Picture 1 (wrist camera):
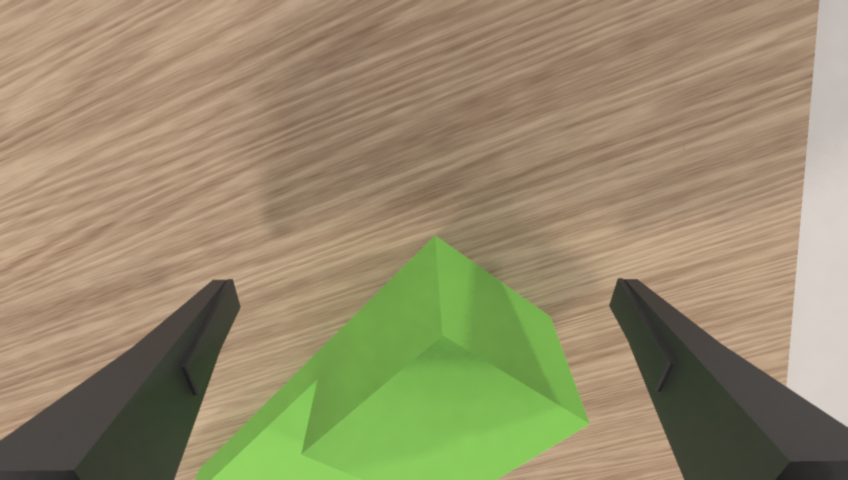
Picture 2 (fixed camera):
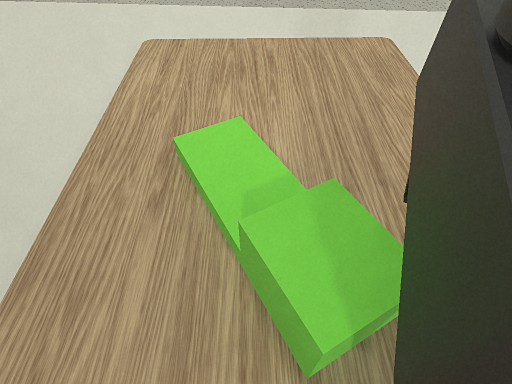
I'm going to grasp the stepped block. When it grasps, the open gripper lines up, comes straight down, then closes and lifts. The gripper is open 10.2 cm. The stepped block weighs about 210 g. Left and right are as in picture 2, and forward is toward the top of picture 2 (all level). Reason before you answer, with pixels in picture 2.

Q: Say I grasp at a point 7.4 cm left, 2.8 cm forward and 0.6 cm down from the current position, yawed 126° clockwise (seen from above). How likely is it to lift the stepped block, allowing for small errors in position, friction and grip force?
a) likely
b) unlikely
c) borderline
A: Open fingertips: (200, 180) and (305, 327)
Their height above the table: 1.7 cm
Way in: a finger hits the stepped block at (325, 301).
Answer: b
